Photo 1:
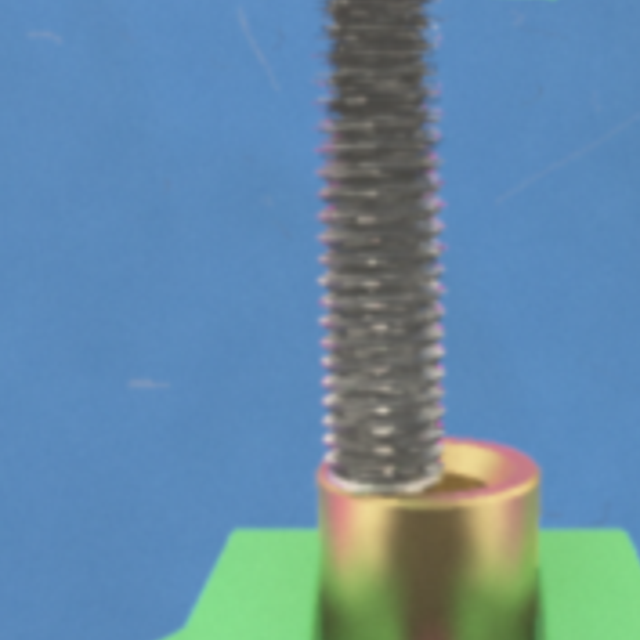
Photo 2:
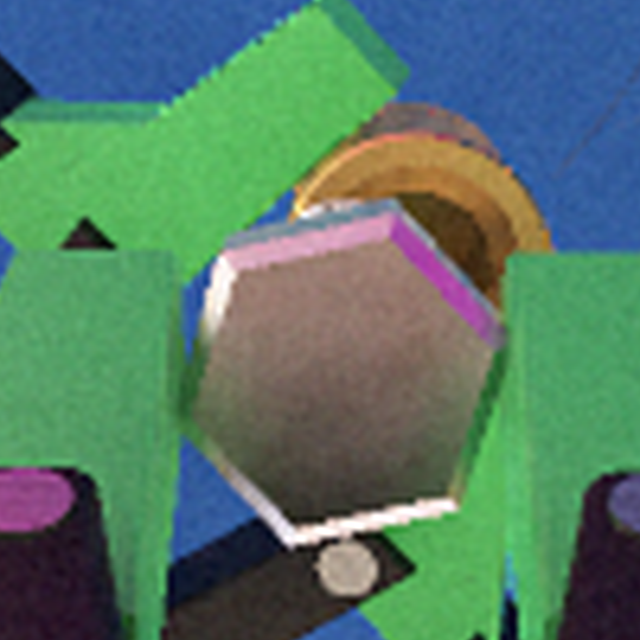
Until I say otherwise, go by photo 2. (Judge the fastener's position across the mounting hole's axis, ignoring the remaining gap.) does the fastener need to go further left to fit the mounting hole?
no
